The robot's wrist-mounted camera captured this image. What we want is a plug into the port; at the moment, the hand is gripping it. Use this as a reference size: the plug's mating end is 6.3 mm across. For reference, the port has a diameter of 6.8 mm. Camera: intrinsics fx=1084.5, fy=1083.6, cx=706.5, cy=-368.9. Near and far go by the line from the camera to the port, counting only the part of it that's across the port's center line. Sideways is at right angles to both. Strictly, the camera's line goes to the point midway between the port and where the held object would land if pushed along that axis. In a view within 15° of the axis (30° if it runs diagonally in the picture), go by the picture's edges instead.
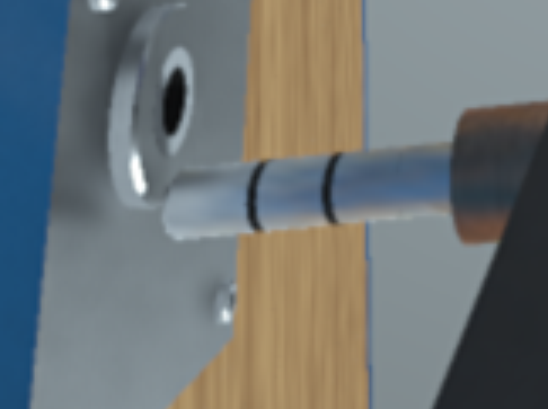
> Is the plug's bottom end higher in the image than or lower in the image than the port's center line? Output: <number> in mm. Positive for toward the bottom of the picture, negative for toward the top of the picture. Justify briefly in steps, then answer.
Tip at (174, 204), port at (174, 101)
Gap along the axis ≈ 1.4 mm
Pushed straight in, it lands at (159, 205)
Its miss has a component of 104.4 px toward the bottom of the picture
Scale that way ≈ 10.94 px/mm
Offset = 104.4 / 10.94 = 9.5 mm
Answer: 9.5
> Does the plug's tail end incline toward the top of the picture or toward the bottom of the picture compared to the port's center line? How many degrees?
Up, 1°
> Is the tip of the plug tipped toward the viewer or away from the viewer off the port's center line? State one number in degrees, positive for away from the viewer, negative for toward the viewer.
10
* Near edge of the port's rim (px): (162, 100)
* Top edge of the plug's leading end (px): (176, 179)
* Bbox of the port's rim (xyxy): [161, 66, 186, 137]
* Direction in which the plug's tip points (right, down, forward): [-0.99, 0.12, 0.05]
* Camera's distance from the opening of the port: 13.5 cm
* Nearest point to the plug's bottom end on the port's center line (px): (188, 100)
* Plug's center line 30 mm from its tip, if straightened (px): (479, 179)
